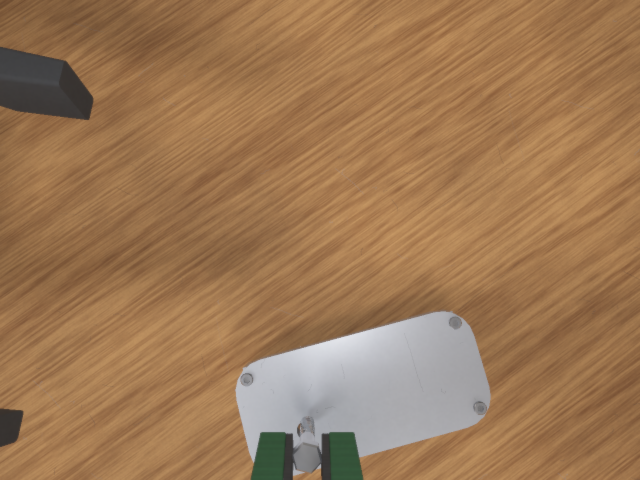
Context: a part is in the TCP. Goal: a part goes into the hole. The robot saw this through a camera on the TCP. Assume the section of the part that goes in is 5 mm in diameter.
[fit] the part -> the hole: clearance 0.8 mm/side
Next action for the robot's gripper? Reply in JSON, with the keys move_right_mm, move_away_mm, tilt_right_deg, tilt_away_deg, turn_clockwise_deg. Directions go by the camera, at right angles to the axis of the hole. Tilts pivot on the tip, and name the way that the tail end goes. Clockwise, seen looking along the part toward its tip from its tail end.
{"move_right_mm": -0.1, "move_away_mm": 3.8, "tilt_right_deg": -2, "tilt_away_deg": -1, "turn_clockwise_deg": 0}

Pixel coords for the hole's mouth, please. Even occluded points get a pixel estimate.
[306, 430]

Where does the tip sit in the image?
[307, 422]

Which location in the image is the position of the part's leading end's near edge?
[308, 415]

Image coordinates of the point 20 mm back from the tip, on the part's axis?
[307, 441]

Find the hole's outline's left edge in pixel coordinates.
[296, 429]

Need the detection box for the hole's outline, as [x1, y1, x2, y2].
[296, 421, 315, 439]

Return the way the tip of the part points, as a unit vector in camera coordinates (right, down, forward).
[-0.02, 0.08, 1.00]

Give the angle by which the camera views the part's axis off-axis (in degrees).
16

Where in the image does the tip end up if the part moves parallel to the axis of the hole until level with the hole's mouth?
[307, 419]

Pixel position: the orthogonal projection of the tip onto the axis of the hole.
[305, 434]
